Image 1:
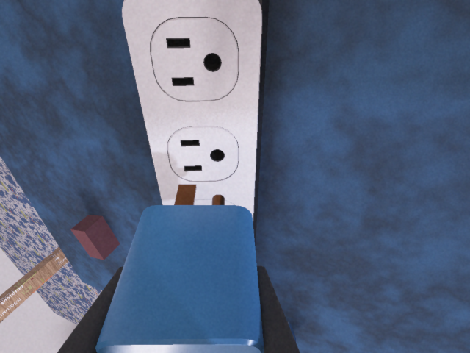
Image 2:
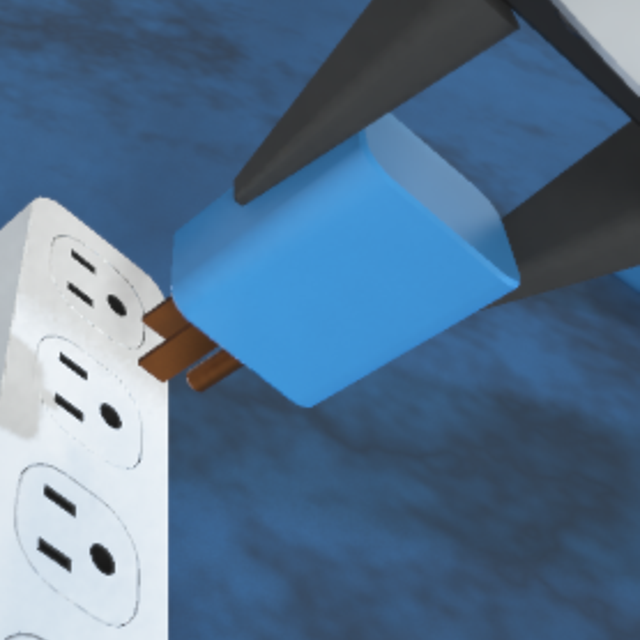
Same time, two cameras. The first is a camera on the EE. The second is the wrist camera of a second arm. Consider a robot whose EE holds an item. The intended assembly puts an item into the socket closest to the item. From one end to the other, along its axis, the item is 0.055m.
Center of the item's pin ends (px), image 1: [203, 198]
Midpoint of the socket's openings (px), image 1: [203, 155]
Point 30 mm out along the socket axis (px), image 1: [199, 202]
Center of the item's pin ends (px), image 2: [171, 365]
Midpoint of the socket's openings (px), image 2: [89, 400]
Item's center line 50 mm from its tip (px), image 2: [407, 204]
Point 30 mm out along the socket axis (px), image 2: [205, 321]
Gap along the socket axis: 21.2 mm
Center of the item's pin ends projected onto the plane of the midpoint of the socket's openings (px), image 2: [89, 419]
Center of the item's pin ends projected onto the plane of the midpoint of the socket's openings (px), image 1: [205, 166]
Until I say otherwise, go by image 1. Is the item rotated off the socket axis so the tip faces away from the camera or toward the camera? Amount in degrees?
Toward, 1.9°
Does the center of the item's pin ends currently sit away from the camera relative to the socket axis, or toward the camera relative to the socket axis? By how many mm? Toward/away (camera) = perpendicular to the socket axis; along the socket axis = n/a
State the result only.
Away, 5.3 mm
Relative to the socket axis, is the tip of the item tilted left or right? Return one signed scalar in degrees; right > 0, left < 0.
1.2
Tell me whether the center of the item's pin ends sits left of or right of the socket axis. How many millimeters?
Right, 1.2 mm
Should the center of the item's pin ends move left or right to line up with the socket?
Left
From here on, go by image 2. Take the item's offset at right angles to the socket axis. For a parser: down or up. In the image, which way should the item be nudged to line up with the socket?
up
